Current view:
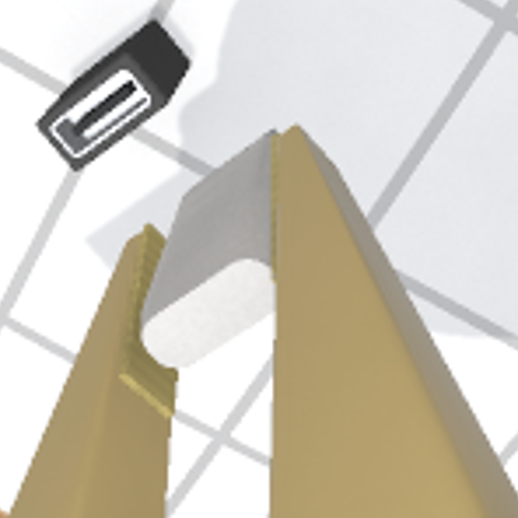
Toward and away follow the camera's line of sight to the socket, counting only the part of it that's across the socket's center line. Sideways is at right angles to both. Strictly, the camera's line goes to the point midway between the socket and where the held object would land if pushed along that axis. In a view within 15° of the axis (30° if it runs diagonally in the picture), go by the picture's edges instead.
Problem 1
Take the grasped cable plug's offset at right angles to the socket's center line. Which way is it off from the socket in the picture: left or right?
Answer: Right

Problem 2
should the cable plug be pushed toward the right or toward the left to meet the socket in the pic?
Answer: toward the left

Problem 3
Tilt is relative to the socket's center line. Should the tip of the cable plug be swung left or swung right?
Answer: It should be swung right.

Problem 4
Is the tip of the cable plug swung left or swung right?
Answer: It's swung left.

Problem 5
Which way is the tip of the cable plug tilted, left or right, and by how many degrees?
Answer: Left, 2 degrees

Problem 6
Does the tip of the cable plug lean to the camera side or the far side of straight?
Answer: It leans to the far side, by 4°.
